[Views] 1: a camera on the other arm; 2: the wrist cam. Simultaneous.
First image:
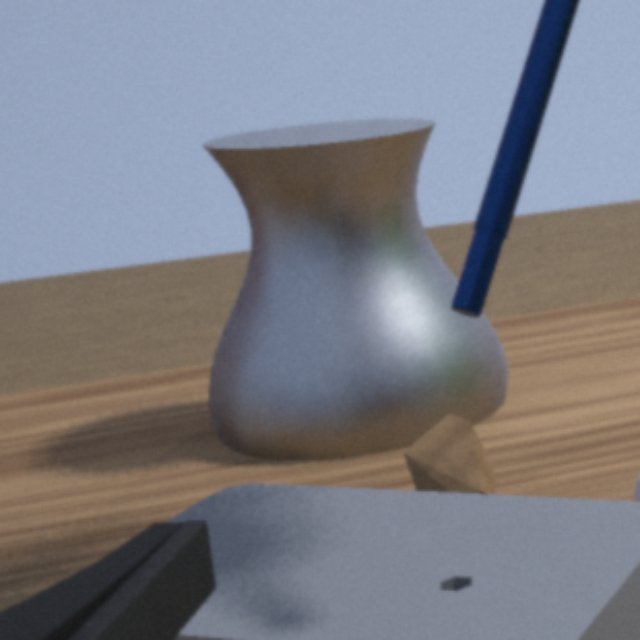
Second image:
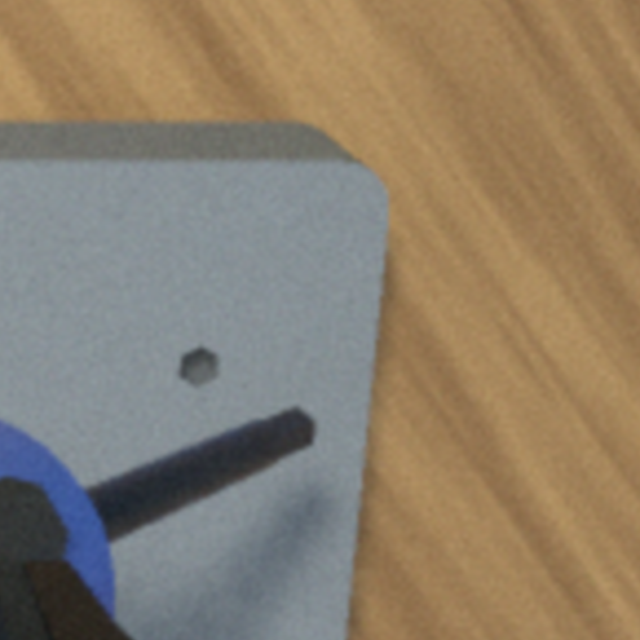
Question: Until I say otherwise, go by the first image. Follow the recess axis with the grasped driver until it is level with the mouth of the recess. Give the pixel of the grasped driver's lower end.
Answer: (502, 586)
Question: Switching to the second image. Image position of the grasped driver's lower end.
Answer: (295, 429)
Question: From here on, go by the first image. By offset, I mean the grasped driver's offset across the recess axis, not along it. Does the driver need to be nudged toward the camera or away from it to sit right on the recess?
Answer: Away from it
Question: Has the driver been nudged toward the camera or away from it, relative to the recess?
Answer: Toward it
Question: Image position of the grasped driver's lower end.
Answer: (465, 312)
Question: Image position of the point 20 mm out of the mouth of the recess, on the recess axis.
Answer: (434, 433)
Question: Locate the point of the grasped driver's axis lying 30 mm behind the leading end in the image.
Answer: (538, 78)
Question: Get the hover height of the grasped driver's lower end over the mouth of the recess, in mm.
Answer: 35 mm
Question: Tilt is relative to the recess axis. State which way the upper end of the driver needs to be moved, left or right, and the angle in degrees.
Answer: Left, 24 degrees
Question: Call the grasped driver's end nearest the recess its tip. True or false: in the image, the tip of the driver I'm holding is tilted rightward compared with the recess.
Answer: False
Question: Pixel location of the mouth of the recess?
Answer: (456, 583)
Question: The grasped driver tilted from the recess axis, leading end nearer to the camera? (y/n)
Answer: yes
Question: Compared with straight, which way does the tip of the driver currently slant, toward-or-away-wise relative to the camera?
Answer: Toward the camera
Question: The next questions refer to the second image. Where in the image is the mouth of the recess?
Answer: (199, 366)
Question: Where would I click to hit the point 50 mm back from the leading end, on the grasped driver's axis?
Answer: (74, 526)
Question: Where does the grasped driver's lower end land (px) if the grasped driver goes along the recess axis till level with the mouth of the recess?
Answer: (204, 306)
